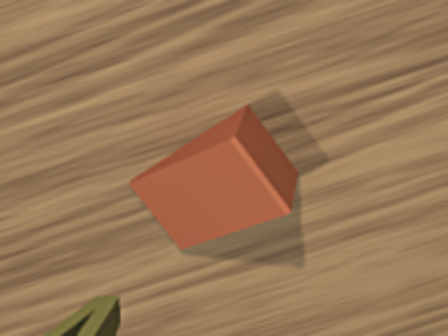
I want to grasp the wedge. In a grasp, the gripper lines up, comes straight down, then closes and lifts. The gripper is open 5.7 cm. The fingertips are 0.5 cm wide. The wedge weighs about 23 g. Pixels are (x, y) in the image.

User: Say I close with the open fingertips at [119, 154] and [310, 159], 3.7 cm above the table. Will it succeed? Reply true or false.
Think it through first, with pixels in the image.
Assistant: Way in: clear.
Between the pads: nothing. They close 0.8 cm short of it.
Answer: false
